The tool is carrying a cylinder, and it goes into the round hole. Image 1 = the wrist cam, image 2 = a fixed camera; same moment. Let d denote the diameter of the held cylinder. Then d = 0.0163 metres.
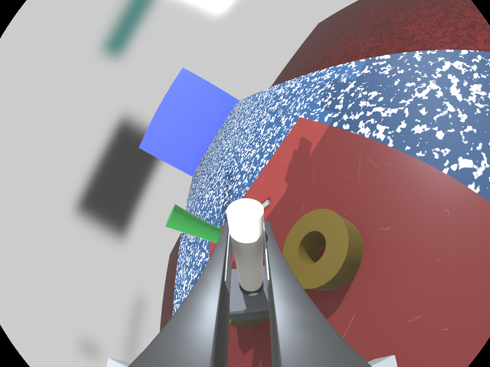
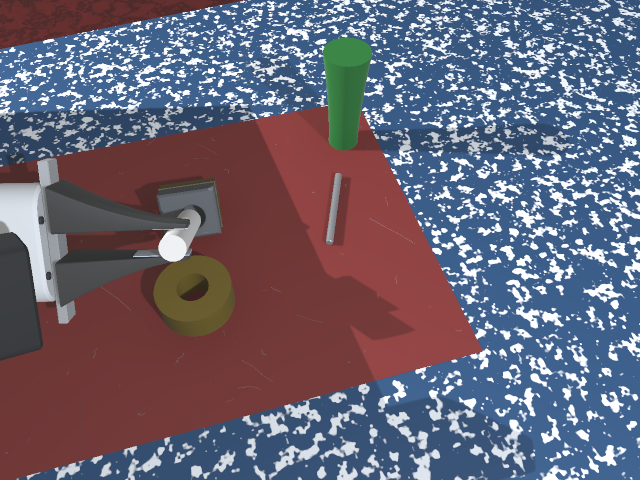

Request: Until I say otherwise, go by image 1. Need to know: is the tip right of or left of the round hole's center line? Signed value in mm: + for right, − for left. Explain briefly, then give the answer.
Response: Tip at (251, 281), round hole at (251, 285)
Gap along the axis ≈ 9.3 mm
Pushed straight in, it lands at (251, 287)
Its miss has a component of 0.6 px left
Scale that way ≈ 1.3 px/mm
Offset = 0.6 / 1.3 = 0.5 mm
=> -0.5

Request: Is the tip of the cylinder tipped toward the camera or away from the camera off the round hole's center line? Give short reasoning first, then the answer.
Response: Tip at (251, 281)
50 mm back along its center line: (247, 241)
If it were straight, that would be at (251, 236)
The difference has a component of 4.9 px toward the camera
At about 1.39 px/mm, that's 4.9 / 1.39 = 3.5 mm
Its back end leans asin(3.5 / 50) = 4° that way, so its tip points away from the camera
=> away

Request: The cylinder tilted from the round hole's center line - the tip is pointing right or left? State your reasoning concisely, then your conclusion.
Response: Tip at (251, 281)
50 mm back along its center line: (247, 241)
If it were straight, that would be at (251, 236)
The difference has a component of 3.8 px left
At about 1.92 px/mm, that's 3.8 / 1.92 = 2.0 mm
Its back end leans asin(2.0 / 50) = 2° that way, so its tip points right
=> right

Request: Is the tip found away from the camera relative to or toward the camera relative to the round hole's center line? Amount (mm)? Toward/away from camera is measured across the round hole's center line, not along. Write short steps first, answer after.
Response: Image 1: tip at (251, 281), round hole at (251, 285)
Image 2: tip at (189, 220), round hole at (192, 217)
Let g be the gap along the axis, d the offset away from image 1's camera, and s the offset to the right in image 1
s ≈ -0.4 mm
In image 1 it looks 2.9 mm out along the axis: 0.46 g + 0.89 d = 2.9
In image 2 it looks -1.6 mm across the axis (right is positive): 0.97 d + 0.24 s = -1.6
Solving: g = 9.3 mm, d = -1.6 mm
=> toward, 1.6 mm
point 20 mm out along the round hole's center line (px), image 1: (251, 272)
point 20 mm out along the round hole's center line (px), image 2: (190, 225)
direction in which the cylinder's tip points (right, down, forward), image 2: [-0.08, -0.25, 0.96]
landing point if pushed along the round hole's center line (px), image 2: (190, 217)
